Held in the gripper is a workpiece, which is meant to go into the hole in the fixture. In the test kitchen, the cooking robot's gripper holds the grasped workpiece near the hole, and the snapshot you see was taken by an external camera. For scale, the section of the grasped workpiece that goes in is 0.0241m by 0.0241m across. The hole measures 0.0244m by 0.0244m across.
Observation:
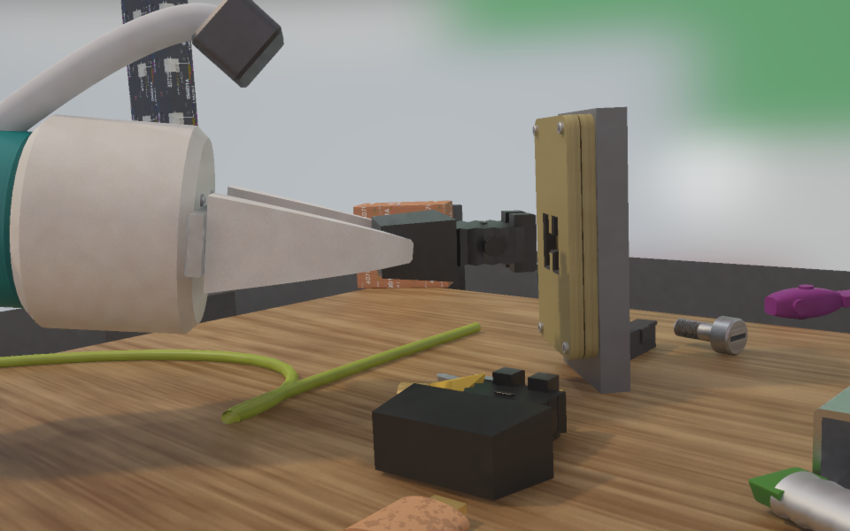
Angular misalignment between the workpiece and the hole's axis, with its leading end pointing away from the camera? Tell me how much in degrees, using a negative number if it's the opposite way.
+1

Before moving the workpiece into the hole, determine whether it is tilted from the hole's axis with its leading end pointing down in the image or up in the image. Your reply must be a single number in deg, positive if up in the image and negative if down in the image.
-1

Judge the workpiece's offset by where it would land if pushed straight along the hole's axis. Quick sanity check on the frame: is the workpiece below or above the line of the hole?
Above

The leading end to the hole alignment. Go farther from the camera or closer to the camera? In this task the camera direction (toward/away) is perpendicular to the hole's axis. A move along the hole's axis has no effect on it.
Farther
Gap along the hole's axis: 17 mm
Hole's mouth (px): x=550, y=243
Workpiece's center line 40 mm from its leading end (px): x=437, y=243
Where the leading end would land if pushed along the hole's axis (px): x=566, y=237
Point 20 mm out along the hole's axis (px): x=508, y=245
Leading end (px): x=529, y=240
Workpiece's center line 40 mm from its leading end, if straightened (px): x=437, y=245
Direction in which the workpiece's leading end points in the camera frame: [0.99, -0.04, 0.13]
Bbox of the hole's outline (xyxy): [543, 215, 558, 271]
